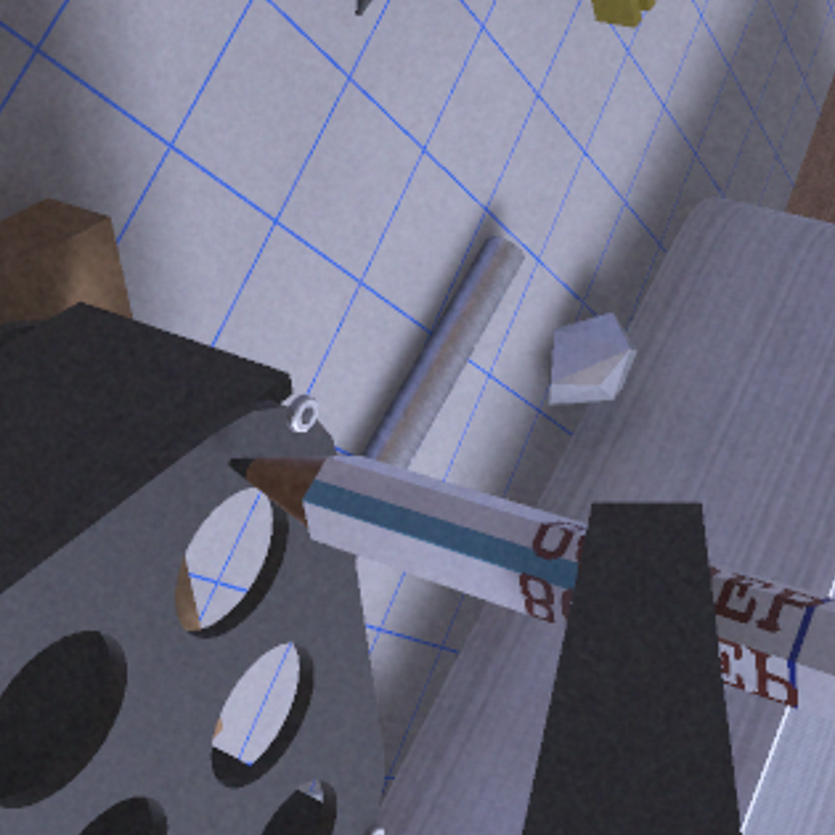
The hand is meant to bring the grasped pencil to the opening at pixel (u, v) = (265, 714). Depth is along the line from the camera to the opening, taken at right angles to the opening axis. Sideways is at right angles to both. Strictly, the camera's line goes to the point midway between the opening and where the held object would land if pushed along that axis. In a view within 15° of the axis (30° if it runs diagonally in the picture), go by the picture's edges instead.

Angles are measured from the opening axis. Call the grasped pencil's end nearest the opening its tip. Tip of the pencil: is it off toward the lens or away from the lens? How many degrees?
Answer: Away from the lens, 5°
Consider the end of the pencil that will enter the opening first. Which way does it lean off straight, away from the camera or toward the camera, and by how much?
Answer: Away from the camera, 5°
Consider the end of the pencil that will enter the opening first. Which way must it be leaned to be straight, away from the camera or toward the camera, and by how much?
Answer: Toward the camera, 5°
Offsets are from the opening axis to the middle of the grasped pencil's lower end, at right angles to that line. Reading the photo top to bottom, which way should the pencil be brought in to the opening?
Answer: Toward the bottom
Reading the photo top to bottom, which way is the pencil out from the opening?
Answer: Toward the top
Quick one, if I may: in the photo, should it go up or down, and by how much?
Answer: Down, 23 mm
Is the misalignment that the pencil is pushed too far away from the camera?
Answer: No
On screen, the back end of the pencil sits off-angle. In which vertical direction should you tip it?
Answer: Down
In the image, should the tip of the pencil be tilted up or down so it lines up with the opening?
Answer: up
